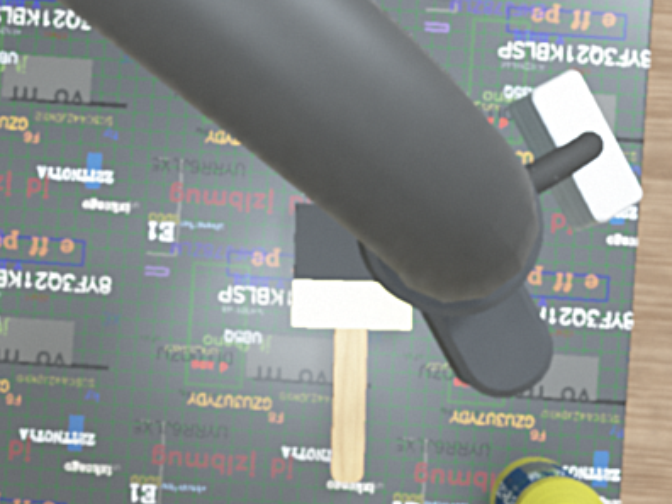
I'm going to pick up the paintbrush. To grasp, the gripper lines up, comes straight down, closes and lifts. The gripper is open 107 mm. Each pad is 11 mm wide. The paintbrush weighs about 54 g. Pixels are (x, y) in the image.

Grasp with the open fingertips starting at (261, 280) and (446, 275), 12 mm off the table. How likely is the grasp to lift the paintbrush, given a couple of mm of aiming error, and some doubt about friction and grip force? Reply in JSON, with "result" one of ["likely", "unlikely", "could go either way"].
{"result": "could go either way"}
